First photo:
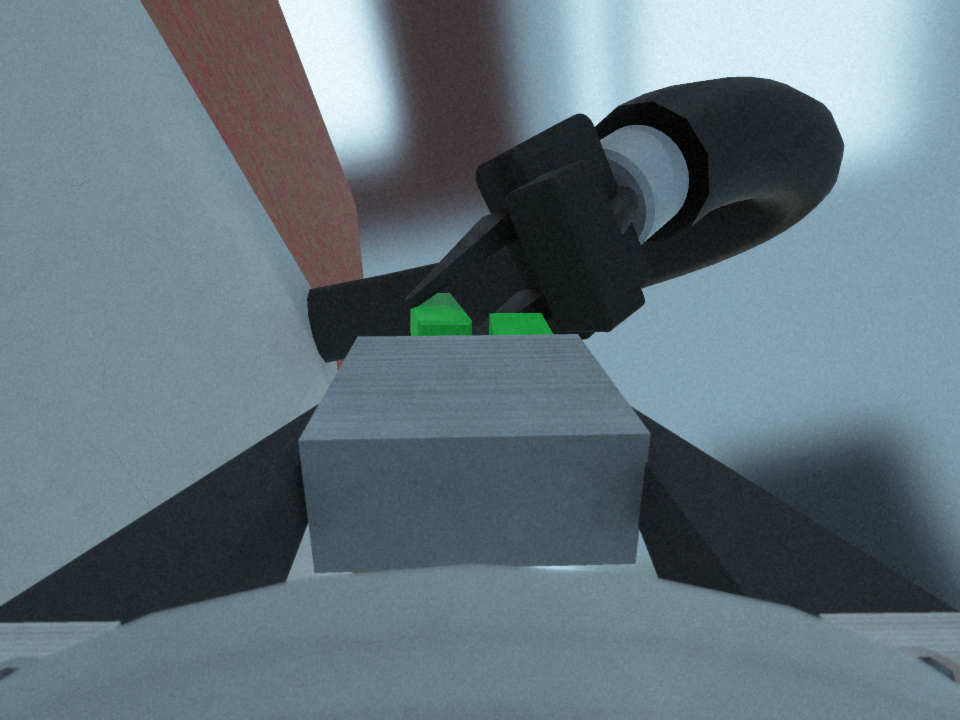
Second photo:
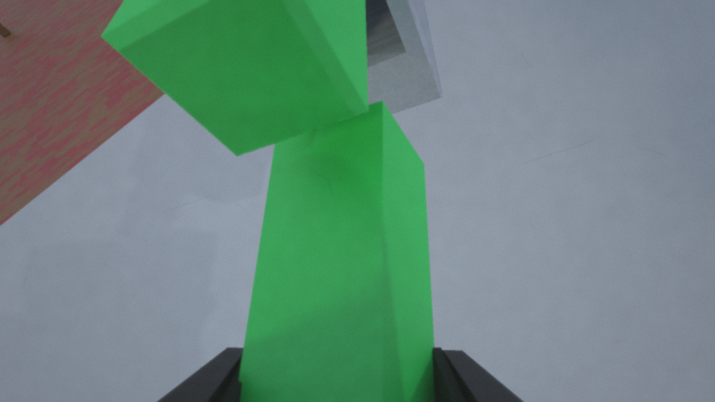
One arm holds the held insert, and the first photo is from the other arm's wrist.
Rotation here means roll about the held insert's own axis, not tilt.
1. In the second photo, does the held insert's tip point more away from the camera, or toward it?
away

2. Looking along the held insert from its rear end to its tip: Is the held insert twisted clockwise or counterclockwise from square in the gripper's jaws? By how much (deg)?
counterclockwise, 29°

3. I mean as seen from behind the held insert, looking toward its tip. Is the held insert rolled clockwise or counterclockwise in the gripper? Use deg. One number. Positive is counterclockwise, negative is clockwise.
+29

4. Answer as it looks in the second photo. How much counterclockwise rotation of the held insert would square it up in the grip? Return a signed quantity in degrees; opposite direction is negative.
-29

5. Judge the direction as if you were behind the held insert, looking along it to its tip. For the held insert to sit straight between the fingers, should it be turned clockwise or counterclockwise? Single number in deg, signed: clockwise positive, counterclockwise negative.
+29
